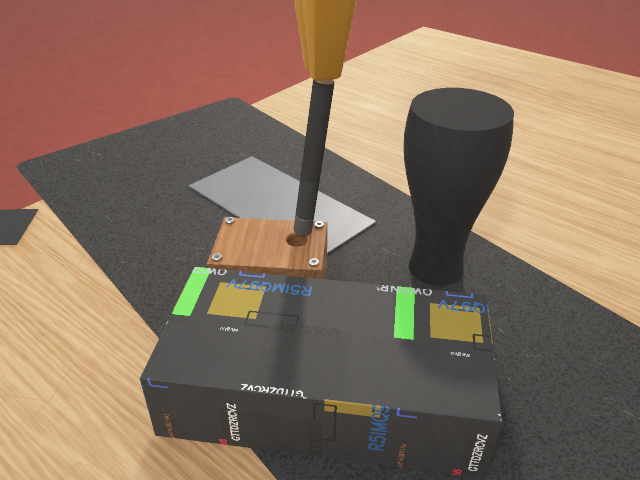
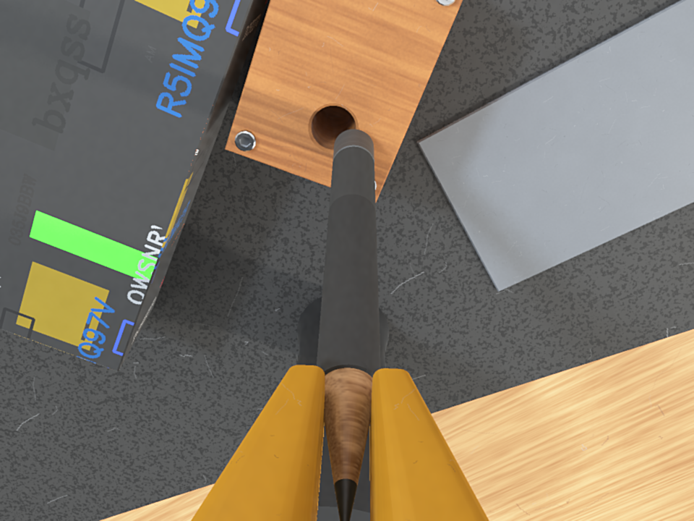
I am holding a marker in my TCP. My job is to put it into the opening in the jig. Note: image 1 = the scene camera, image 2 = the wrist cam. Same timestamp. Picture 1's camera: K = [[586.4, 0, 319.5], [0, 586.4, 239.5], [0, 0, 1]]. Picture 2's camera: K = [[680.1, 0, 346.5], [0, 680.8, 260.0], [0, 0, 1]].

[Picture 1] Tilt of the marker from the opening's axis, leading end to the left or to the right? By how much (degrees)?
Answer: 7.5 deg left
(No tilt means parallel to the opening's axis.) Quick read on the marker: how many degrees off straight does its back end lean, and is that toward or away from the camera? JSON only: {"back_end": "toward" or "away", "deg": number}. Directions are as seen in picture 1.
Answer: {"back_end": "away", "deg": 2.2}
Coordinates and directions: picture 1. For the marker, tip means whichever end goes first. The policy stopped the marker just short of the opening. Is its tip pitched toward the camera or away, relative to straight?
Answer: Its tip is pitched toward the camera.
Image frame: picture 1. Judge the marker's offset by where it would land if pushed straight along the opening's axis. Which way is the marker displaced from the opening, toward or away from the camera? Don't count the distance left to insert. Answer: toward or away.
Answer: away
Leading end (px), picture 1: (302, 231)
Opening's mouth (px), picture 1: (297, 239)
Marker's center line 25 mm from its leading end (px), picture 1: (306, 200)
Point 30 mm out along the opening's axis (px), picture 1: (296, 202)
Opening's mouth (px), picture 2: (333, 128)
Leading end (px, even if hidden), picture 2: (353, 146)
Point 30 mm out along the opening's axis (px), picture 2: (328, 158)
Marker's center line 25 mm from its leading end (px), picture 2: (353, 183)
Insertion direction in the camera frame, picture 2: [0.03, -0.45, 0.89]
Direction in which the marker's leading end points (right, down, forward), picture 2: [0.02, -0.57, 0.82]
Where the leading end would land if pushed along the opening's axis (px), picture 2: (353, 145)
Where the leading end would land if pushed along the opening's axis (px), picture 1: (302, 232)
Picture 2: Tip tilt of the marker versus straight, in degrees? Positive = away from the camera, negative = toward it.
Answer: -7.8°
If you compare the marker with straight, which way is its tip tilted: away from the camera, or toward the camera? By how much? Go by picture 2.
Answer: Toward the camera, 7.8 degrees
